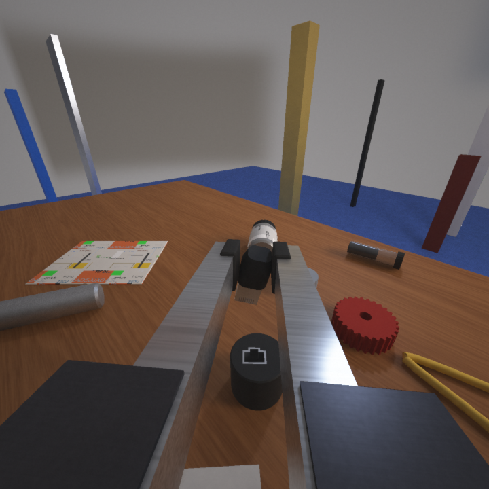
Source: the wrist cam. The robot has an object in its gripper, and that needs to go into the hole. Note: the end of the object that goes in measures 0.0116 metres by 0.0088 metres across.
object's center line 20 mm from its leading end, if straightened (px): (246, 265)
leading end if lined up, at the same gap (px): (256, 299)
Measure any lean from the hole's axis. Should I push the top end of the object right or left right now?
Left
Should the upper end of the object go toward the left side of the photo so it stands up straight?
Yes
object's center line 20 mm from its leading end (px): (254, 272)
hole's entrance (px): (254, 357)
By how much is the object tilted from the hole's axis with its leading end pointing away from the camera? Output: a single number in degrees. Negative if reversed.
13
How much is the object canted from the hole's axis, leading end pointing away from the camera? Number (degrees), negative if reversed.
13
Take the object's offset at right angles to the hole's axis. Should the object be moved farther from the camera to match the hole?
No
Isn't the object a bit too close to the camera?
No
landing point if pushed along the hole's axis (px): (245, 354)
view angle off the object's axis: 38°
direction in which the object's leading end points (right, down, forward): [-0.18, 0.74, 0.64]
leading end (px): (246, 297)
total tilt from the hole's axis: 17°
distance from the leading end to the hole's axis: 6 mm
